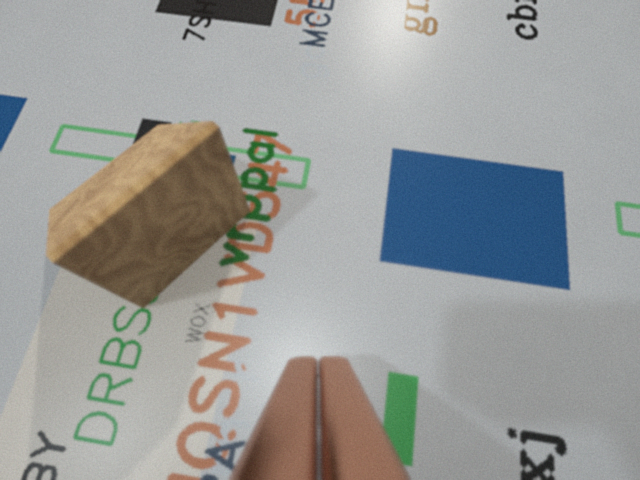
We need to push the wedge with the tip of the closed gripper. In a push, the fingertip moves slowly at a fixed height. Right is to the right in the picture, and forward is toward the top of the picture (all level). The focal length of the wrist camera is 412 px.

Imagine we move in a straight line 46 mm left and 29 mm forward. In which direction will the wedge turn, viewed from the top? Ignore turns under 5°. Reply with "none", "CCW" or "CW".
CW
